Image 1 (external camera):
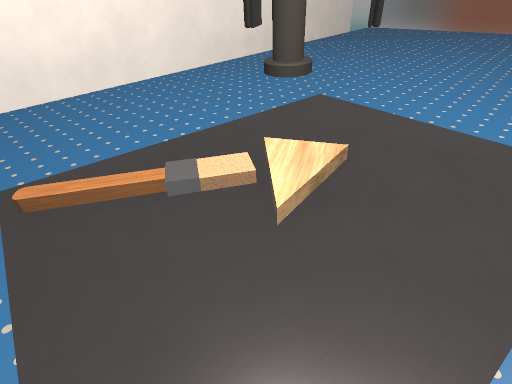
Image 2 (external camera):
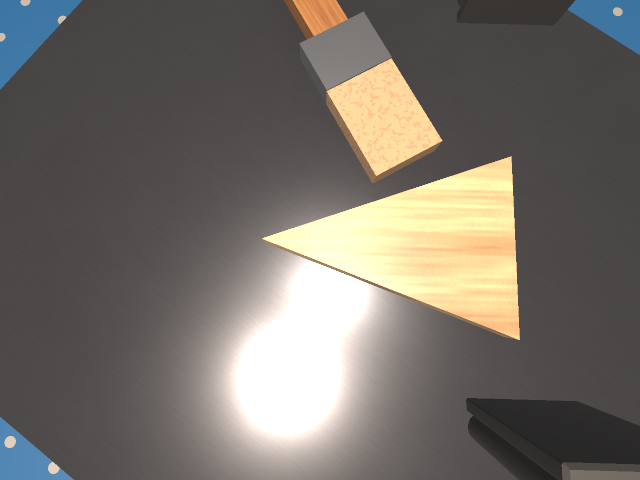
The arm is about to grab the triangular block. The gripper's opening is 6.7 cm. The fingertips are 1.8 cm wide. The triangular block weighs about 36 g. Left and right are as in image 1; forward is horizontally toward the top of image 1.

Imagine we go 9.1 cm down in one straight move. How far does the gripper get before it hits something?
All the way
